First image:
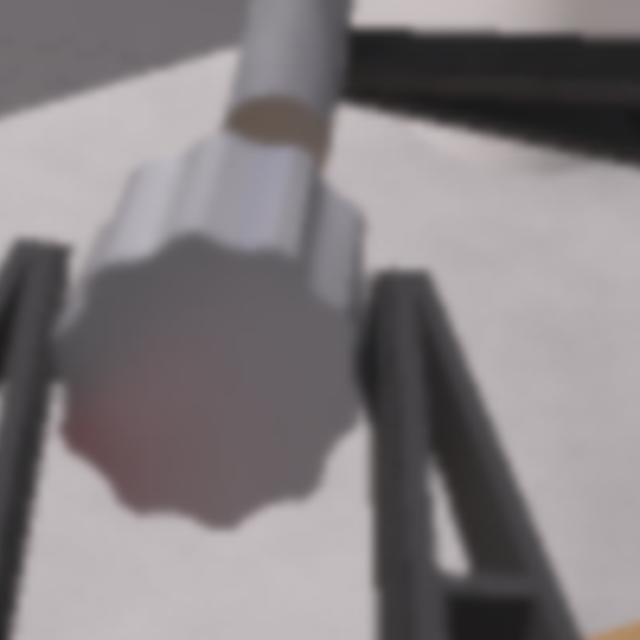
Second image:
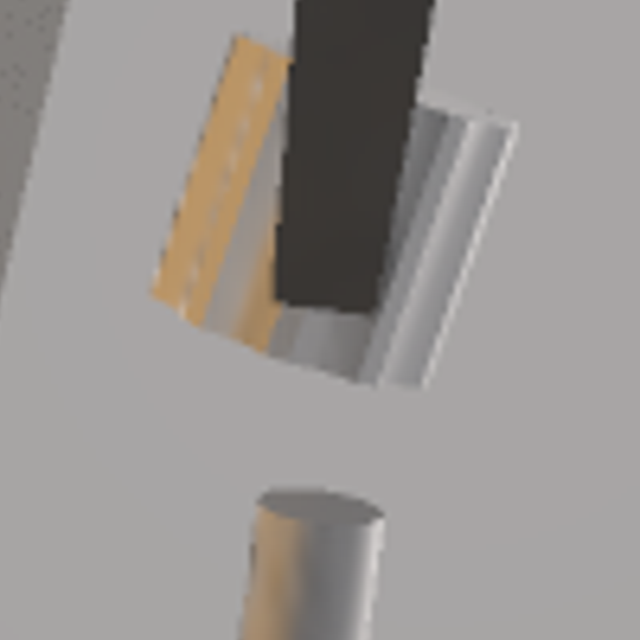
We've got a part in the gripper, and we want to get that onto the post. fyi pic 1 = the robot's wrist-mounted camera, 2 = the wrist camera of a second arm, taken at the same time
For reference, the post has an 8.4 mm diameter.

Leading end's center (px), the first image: (233, 267)
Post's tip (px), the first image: (274, 144)
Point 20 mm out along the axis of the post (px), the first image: (240, 305)
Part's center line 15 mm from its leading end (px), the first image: (210, 363)
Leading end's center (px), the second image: (291, 333)
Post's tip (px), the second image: (320, 506)
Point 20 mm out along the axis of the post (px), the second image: (360, 208)
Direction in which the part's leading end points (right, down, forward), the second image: [-0.33, 0.94, 0.11]
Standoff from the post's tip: 11.0 mm
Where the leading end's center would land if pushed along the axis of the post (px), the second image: (270, 495)
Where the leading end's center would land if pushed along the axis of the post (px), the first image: (252, 181)
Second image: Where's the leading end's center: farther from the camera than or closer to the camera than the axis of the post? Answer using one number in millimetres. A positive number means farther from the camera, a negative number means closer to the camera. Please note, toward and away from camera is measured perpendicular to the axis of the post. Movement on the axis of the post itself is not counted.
1.2
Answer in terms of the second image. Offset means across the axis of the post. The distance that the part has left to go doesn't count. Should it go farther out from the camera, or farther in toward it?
Farther in toward the camera, 1.2 mm.
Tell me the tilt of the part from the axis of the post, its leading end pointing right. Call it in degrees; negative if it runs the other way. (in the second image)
-11
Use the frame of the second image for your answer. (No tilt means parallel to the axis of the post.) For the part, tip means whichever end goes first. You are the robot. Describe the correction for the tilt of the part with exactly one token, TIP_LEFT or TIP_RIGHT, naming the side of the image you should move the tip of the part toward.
TIP_RIGHT
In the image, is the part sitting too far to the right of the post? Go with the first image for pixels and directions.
No
